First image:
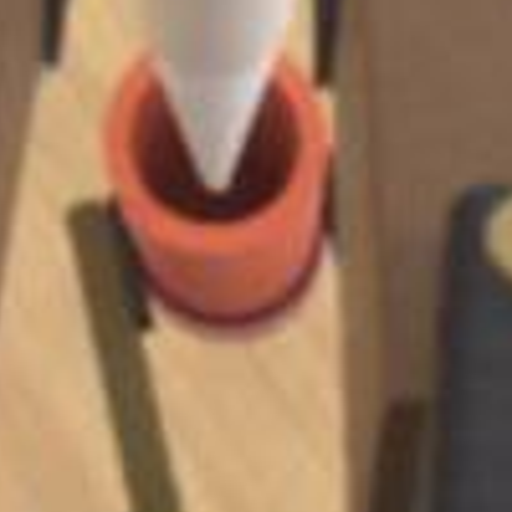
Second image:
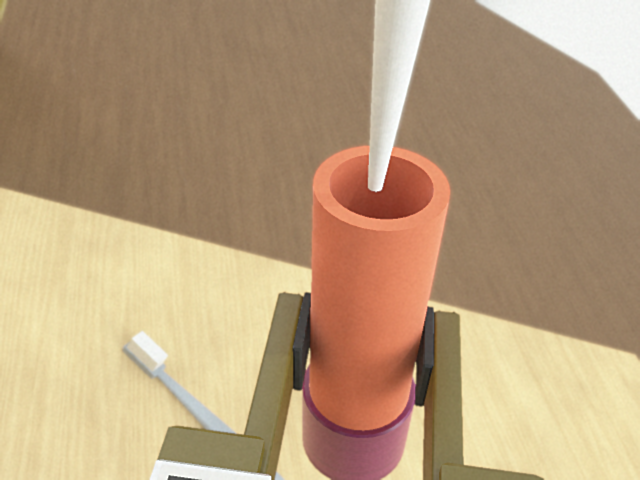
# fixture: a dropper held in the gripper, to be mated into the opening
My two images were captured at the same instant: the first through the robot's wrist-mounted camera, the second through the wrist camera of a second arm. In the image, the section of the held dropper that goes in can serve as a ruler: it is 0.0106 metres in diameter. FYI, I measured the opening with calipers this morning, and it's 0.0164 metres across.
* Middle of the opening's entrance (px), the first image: [214, 138]
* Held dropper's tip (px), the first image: [215, 178]
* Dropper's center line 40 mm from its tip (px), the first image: [213, 57]
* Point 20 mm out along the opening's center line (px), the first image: [208, 95]
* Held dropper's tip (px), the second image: [374, 187]
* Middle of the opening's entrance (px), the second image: [381, 184]
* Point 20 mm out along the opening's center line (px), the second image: [394, 68]
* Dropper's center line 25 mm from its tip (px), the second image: [398, 23]
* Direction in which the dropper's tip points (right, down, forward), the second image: [-0.06, 0.76, 0.65]
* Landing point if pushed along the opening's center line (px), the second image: [373, 200]
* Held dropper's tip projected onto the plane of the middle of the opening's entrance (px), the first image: [215, 183]

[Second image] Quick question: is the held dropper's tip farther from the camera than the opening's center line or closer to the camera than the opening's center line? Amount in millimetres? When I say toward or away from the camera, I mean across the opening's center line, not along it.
Closer, 4.1 mm

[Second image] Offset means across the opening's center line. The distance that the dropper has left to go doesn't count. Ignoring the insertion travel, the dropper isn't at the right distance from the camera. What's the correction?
Move it farther from the camera.

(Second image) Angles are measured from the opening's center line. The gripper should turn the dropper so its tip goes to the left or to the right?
So the tip goes to the right.

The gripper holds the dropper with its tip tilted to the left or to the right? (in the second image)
The tip is tilted to the left.

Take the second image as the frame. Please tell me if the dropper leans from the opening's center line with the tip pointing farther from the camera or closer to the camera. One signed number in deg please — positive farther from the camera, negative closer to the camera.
-3

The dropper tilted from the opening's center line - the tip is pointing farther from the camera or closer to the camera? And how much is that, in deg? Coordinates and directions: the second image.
Closer, 3°

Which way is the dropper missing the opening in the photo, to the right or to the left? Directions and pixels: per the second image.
It's missing it to the left.

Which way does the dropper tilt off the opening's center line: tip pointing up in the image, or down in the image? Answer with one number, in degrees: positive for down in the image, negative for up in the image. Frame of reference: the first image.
+3

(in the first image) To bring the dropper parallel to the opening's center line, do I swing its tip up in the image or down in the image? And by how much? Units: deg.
Up, 3°
